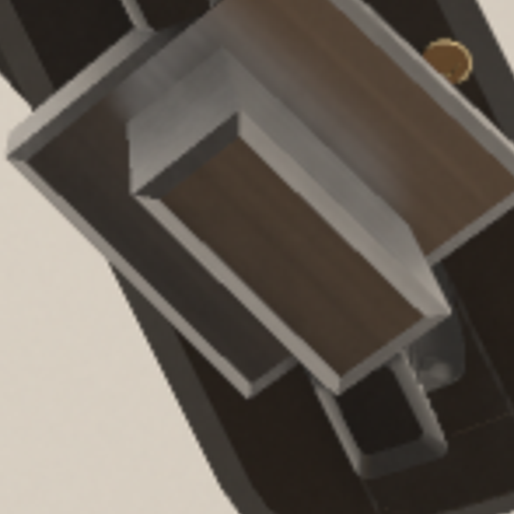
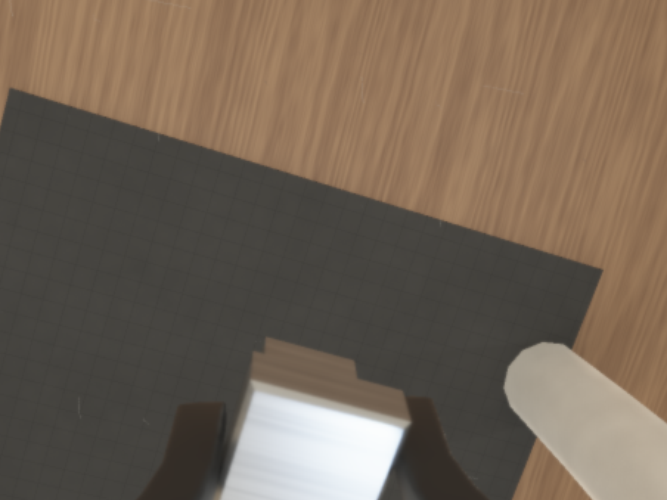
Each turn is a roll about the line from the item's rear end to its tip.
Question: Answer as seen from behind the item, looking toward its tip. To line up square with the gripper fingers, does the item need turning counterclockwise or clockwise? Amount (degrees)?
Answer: counterclockwise, 18 deg
